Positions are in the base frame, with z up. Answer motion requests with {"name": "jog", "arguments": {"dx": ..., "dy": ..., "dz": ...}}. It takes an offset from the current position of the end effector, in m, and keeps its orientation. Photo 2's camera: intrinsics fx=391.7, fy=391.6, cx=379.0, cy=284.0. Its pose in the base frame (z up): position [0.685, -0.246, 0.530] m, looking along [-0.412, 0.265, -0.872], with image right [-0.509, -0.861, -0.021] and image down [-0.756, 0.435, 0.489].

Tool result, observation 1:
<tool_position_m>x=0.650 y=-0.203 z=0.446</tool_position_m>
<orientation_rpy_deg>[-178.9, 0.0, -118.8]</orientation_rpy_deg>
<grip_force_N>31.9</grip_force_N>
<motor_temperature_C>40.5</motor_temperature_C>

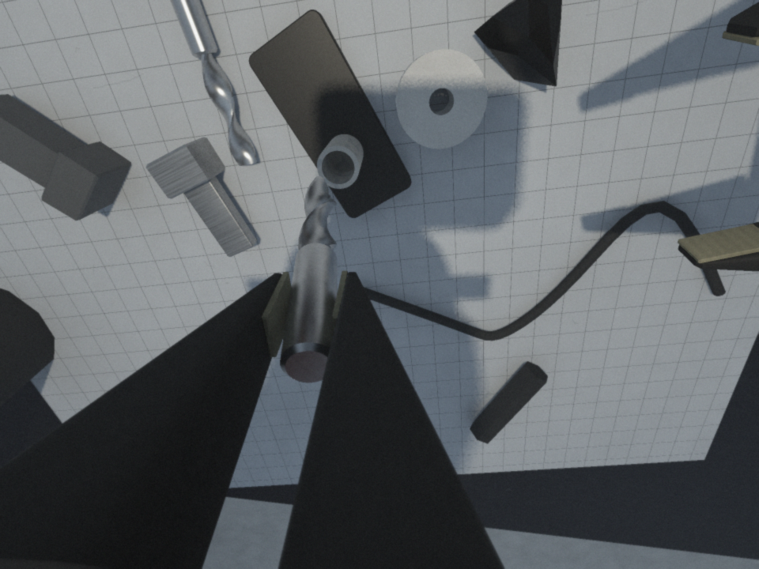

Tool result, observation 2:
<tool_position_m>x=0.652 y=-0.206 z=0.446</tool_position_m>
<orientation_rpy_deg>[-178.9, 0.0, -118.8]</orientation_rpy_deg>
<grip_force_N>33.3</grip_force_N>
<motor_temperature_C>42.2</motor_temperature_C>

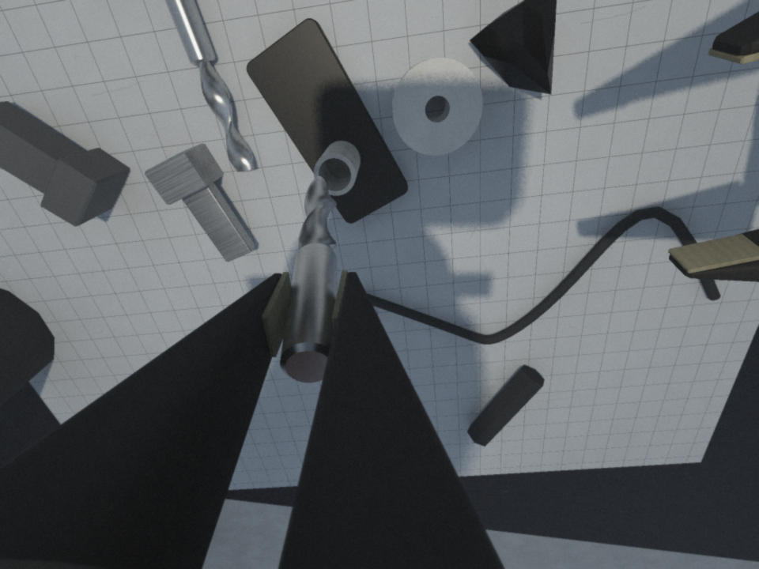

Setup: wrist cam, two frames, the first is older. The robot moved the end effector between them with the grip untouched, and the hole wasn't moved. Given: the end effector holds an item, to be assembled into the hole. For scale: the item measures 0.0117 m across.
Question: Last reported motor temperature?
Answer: 42.2 C
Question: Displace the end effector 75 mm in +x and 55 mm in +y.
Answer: {"name": "jog", "arguments": {"dx": 0.075, "dy": 0.055, "dz": 0.000}}
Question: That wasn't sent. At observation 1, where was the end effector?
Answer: x=0.650 y=-0.203 z=0.446
